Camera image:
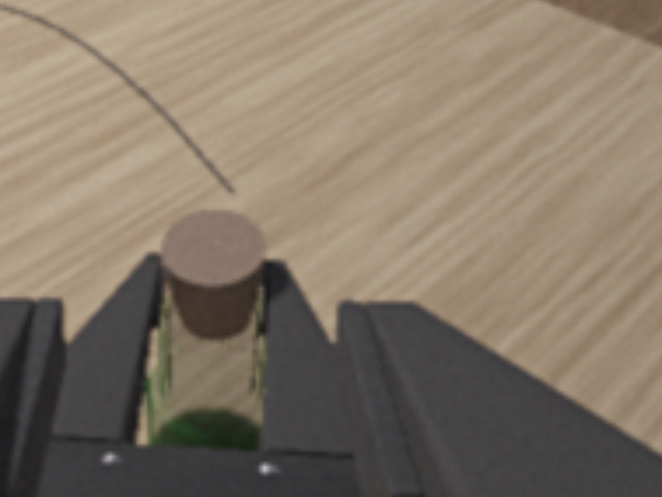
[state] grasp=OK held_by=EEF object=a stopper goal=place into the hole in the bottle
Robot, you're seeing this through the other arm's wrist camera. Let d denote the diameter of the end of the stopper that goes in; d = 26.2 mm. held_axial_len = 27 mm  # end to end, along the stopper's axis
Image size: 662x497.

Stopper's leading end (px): (216, 311)
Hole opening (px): (212, 316)
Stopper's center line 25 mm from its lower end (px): (213, 251)
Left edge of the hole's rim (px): (165, 315)
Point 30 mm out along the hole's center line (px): (213, 236)
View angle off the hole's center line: 45 degrees
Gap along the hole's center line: 2.4 mm
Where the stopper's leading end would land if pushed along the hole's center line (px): (216, 317)
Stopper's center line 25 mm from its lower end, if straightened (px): (217, 245)

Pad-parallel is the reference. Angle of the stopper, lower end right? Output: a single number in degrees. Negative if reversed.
2

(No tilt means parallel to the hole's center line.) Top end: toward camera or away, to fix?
away

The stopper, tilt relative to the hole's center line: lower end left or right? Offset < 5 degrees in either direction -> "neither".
neither

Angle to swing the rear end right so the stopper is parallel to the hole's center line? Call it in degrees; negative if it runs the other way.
2
